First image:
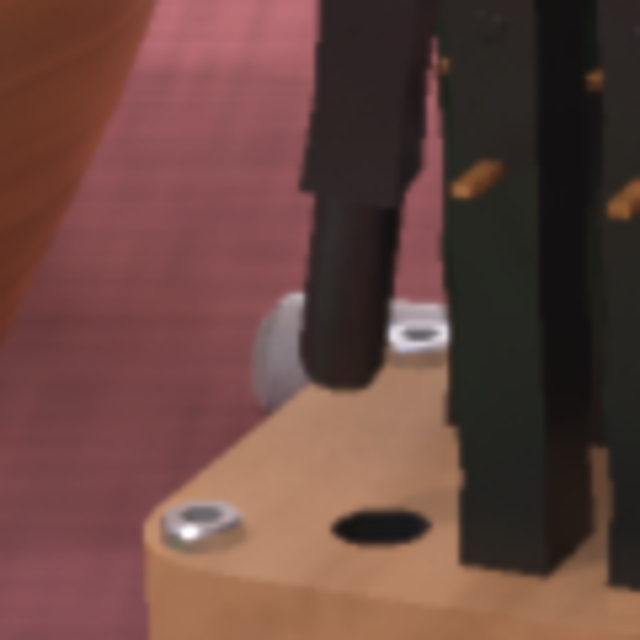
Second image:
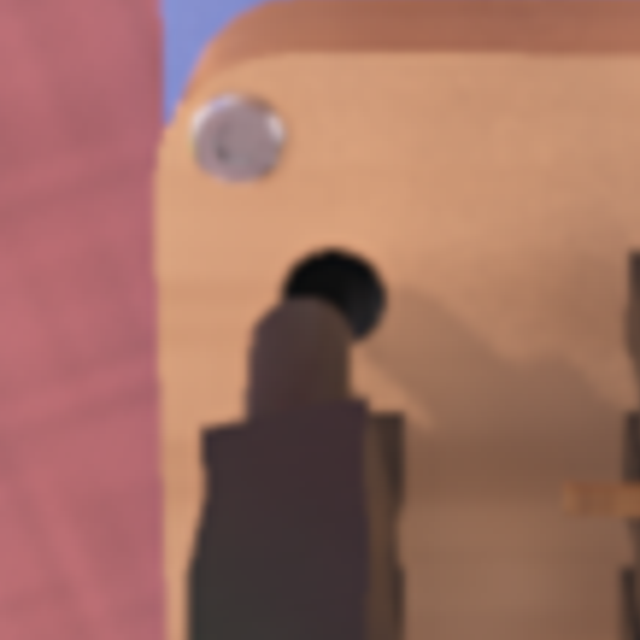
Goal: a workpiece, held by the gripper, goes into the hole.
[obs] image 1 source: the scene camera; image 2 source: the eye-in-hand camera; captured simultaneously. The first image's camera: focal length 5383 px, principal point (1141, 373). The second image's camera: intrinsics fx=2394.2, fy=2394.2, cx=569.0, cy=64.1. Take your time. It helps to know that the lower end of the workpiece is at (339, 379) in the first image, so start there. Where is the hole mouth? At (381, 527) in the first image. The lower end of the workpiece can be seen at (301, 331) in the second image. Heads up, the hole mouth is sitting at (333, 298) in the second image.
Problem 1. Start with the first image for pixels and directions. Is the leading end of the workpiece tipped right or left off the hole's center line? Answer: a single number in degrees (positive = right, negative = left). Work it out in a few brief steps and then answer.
Leading end at (339, 379)
20 mm back along its center line: (368, 116)
If it were straight, that would be at (330, 115)
The difference has a component of 38.4 px right
At about 14.38 px/mm, that's 38.4 / 14.38 = 2.7 mm
Its rear end leans asin(2.7 / 20) = 8° that way, so its leading end points left
Answer: -8
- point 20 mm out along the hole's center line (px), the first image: (372, 268)
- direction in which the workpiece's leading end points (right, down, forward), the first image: [-0.15, 0.92, 0.35]
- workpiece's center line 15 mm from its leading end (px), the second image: (297, 461)
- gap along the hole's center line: 11.7 mm
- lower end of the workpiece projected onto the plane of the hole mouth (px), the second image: (313, 265)
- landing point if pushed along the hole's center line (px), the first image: (344, 530)
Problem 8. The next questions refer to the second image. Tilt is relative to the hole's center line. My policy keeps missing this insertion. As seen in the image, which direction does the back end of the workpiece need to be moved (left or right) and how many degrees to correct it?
Left, 4 degrees
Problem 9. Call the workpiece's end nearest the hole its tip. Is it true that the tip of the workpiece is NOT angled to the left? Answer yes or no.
no
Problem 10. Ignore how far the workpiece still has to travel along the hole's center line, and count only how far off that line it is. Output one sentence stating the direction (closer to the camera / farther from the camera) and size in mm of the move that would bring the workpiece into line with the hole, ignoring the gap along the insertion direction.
Move it 2.0 mm farther from the camera.
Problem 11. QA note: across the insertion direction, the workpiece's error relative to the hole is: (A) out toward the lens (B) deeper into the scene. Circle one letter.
A
